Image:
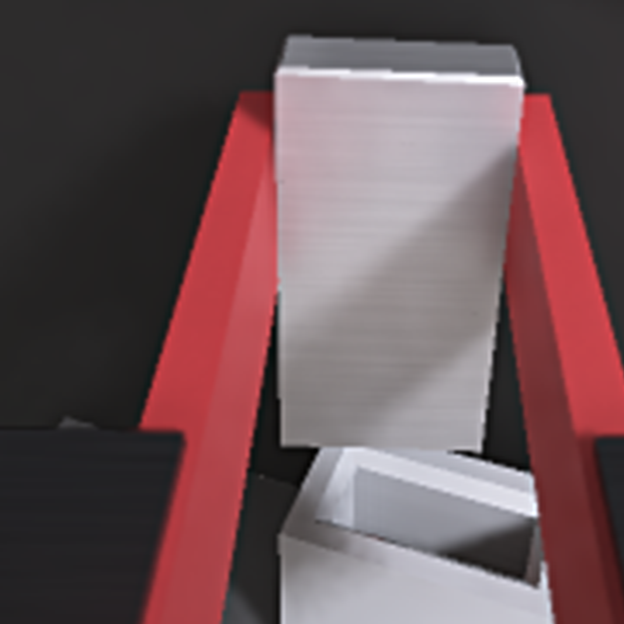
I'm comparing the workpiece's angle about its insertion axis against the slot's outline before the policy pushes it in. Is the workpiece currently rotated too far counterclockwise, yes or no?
Yes.

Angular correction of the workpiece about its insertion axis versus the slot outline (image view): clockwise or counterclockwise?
clockwise

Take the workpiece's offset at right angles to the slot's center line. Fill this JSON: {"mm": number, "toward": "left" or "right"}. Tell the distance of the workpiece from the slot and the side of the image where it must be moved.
{"mm": 8.4, "toward": "right"}

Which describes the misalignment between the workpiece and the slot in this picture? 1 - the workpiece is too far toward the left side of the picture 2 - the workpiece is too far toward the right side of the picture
1

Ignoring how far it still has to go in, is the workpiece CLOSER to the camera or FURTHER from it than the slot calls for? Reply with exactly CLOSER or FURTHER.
FURTHER
